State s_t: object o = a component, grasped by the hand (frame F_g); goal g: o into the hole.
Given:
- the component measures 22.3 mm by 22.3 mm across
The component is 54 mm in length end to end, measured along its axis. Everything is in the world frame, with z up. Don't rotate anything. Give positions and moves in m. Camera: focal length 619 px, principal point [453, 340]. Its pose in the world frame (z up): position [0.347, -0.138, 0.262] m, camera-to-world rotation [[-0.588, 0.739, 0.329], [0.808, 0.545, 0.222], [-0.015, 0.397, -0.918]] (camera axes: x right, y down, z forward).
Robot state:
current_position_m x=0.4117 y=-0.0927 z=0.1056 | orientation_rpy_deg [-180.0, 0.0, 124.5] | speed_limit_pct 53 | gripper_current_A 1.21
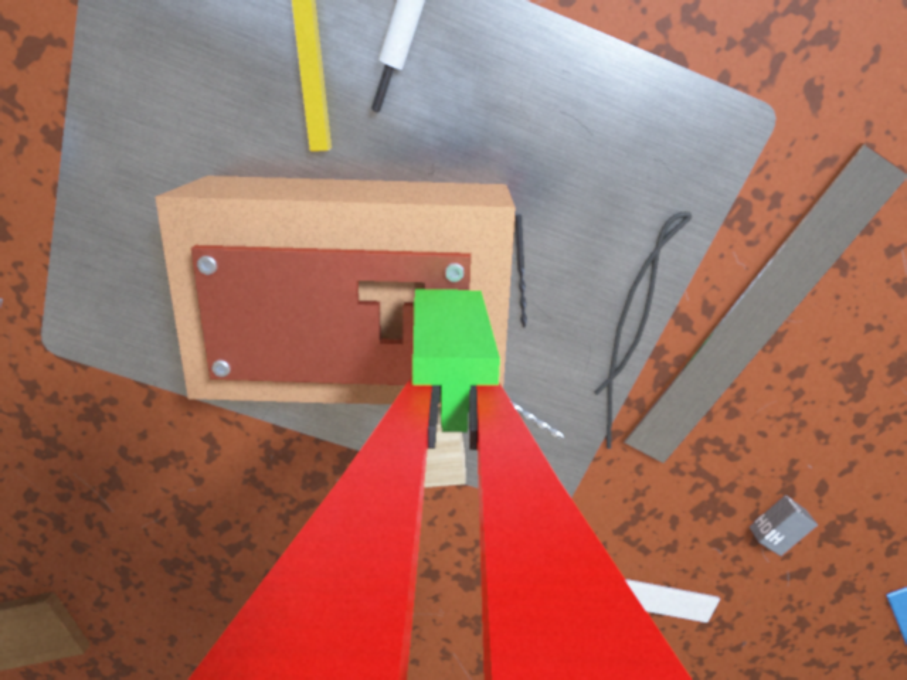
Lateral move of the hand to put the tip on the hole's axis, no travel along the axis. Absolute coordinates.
x=0.4232 y=-0.1092 z=0.1056
